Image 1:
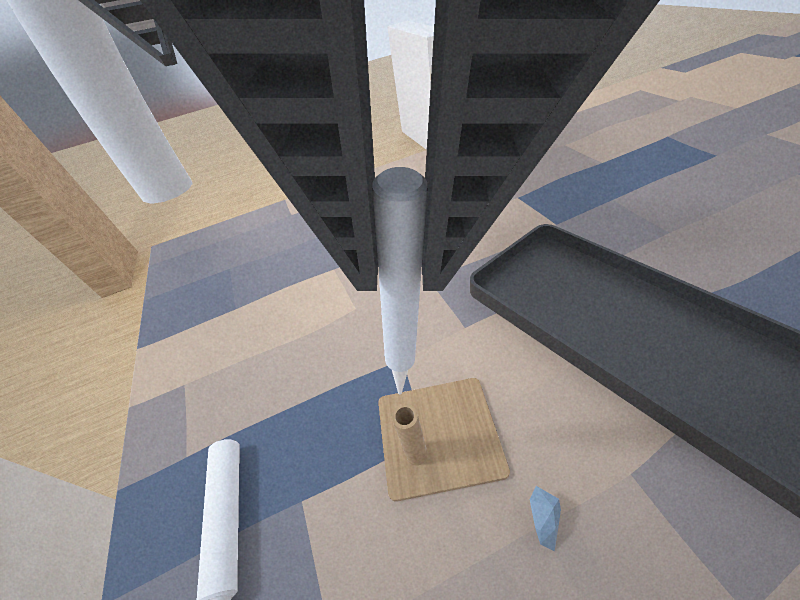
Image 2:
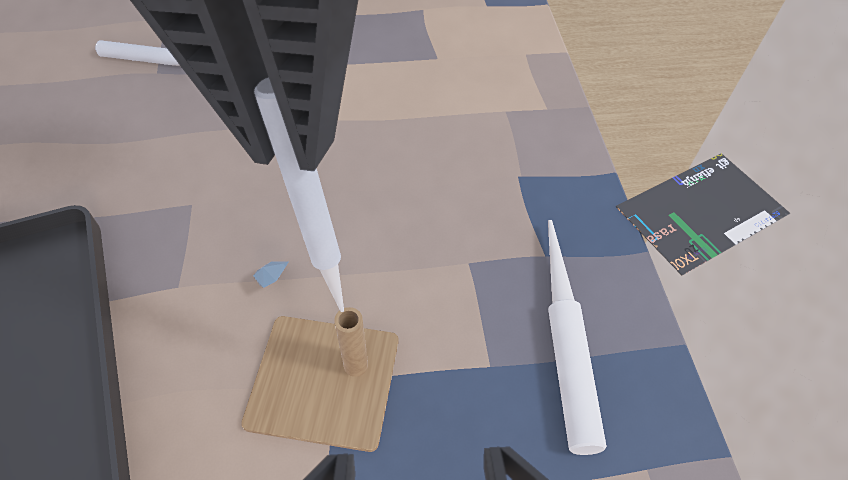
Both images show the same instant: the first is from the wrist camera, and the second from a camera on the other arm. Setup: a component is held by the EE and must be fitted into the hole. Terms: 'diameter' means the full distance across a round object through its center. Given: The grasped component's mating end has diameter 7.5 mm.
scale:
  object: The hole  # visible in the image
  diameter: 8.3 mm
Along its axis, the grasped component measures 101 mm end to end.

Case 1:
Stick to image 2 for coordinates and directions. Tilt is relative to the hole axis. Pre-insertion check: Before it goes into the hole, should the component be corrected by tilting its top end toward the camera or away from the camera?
Its top end should be tilted 9° toward the camera.
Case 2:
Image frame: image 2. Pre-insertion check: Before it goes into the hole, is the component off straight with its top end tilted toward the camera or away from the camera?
Its top end is tilted 9° away from the camera.
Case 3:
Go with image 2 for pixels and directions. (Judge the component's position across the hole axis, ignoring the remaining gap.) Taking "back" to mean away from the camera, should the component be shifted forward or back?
back
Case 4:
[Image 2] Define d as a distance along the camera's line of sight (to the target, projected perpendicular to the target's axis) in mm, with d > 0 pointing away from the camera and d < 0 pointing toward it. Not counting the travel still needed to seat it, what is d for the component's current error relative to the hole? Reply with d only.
-3.1
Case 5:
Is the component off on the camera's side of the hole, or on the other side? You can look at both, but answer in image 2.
the camera's side
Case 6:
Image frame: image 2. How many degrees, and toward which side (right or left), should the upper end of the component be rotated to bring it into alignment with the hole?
4° to the right
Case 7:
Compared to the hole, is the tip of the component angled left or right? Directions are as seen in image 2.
Right.
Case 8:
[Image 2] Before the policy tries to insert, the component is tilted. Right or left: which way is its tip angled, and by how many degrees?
Right, 4 degrees
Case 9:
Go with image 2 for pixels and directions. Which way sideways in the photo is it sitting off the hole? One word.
left
